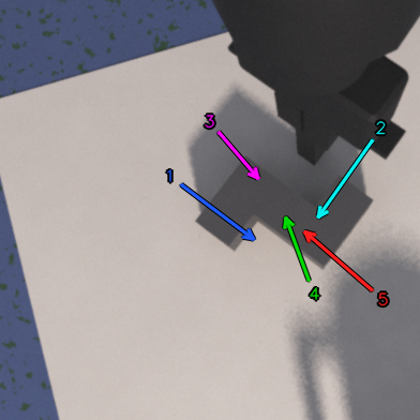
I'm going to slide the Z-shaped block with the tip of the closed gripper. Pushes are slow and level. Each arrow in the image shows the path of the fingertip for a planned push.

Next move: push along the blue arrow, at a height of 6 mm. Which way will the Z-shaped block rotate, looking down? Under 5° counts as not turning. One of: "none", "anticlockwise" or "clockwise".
anticlockwise
